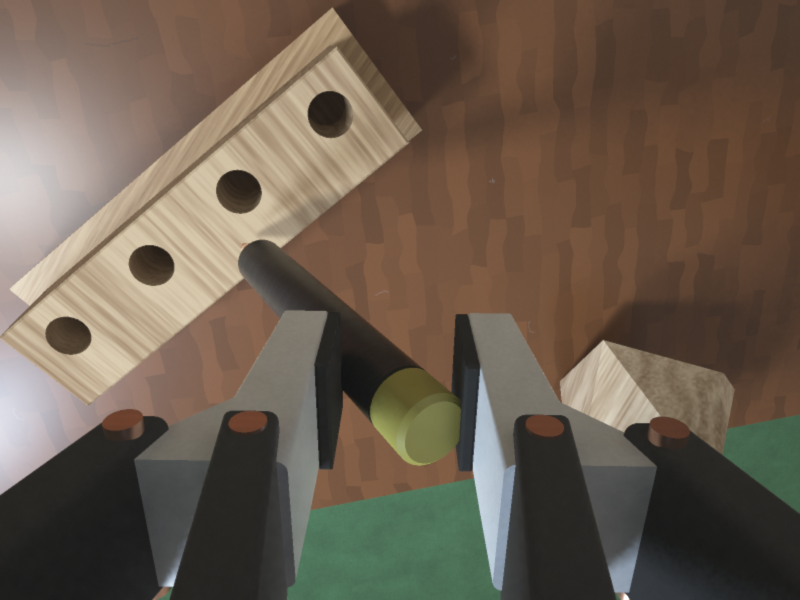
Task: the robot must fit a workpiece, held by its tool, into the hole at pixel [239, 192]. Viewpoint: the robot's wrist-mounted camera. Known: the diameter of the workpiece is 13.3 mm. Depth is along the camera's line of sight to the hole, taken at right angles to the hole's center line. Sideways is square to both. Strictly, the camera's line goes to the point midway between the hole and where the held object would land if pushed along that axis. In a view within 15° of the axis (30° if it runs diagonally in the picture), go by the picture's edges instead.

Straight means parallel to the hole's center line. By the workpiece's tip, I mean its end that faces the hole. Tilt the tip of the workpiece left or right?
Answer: Right

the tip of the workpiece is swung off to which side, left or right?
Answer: left

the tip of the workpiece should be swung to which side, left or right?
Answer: right

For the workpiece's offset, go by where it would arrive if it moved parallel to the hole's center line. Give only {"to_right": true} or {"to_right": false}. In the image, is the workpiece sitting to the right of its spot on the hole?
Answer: {"to_right": true}

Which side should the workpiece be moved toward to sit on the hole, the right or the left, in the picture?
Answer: left

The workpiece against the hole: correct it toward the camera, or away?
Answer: toward the camera

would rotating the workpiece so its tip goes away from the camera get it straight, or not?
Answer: no

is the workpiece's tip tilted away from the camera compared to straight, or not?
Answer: yes
